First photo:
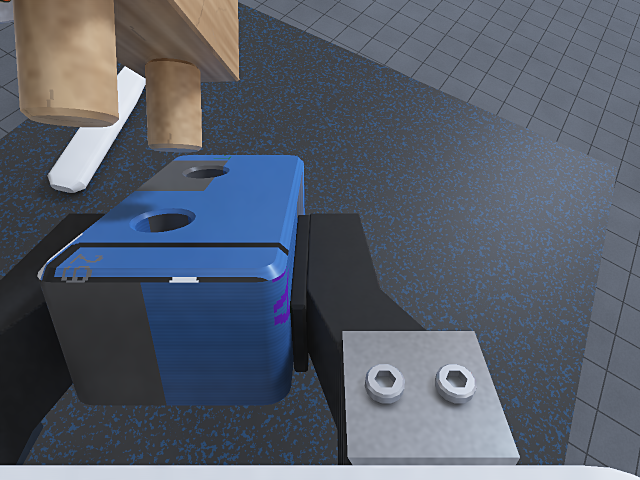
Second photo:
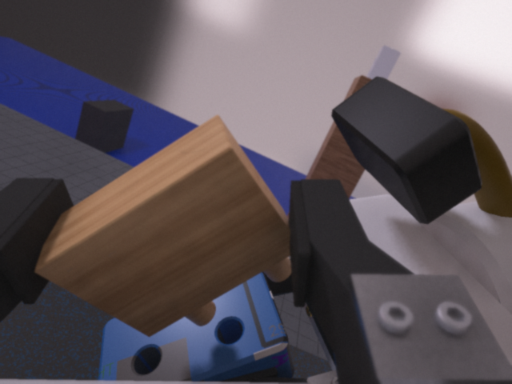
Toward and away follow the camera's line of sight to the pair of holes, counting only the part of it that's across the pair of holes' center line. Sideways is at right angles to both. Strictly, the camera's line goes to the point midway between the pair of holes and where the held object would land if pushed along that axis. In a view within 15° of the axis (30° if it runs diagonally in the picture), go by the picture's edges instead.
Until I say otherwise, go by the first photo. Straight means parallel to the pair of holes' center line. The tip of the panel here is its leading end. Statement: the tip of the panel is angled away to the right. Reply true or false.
false
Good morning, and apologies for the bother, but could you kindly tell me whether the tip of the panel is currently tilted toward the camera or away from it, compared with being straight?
Toward
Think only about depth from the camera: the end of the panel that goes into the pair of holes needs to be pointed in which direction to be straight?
Away from the camera
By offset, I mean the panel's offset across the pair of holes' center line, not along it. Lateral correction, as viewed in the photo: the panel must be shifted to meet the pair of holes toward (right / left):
Right
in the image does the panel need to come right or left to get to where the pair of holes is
right
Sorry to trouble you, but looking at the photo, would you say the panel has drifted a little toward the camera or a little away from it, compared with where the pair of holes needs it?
toward
